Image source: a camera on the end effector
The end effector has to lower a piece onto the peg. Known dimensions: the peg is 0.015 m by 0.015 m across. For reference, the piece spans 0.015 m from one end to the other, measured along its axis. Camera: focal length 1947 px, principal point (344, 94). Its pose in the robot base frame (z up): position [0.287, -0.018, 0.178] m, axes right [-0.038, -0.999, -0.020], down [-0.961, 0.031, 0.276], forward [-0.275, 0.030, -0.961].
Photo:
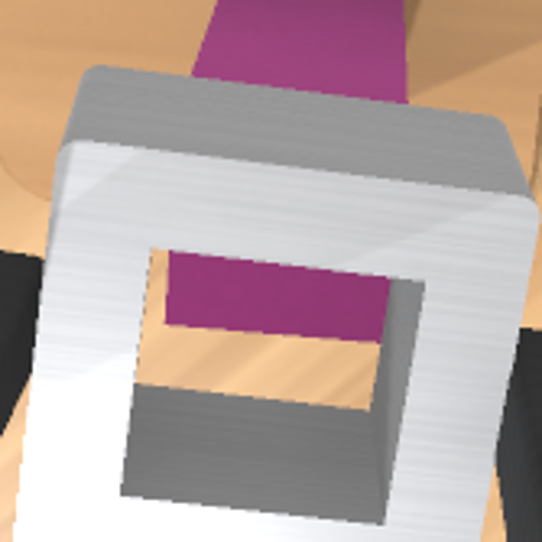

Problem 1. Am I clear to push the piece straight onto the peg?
Not yet. Tilt the piece's tail end 4 degrees left, pivoting on its leading end. Twist it 4 degrees counterclockwise, as seen from its tail end. Move the piece 2.6 mm towards the camera. Then guide it straight on.
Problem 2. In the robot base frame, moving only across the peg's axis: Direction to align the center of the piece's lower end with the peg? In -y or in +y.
-y
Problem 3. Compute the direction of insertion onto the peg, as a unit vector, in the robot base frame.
[0.00, 0.00, -1.00]
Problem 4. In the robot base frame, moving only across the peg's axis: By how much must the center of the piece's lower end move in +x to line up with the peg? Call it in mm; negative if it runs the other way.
2.5
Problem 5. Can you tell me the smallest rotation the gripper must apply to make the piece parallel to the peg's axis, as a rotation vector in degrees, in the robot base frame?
[-4, 1, 0]
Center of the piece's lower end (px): (268, 287)
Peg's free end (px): (284, 229)
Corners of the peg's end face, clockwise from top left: (177, 110), (409, 130), (388, 344), (164, 325)
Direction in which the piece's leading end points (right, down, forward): [-0.04, -0.29, 0.96]
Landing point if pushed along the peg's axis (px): (272, 265)
